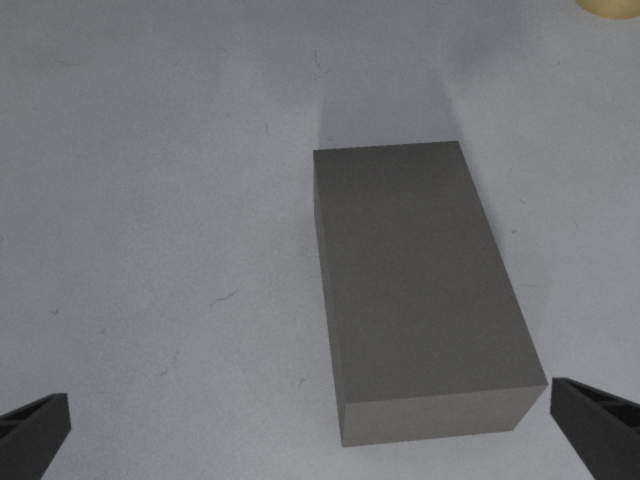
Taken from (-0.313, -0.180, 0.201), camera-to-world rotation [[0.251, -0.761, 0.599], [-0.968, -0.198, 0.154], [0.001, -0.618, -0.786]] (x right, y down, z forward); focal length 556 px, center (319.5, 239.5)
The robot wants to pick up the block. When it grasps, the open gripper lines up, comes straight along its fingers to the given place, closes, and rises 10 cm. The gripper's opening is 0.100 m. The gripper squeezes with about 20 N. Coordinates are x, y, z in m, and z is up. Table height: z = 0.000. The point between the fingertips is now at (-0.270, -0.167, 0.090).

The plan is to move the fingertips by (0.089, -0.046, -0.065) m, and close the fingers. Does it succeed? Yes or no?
No

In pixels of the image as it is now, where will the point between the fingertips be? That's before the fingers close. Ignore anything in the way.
(489, 281)

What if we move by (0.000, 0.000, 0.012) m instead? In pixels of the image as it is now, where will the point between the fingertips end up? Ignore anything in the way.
(312, 378)

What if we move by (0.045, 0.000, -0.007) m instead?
(356, 253)

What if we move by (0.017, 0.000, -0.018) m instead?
(331, 366)
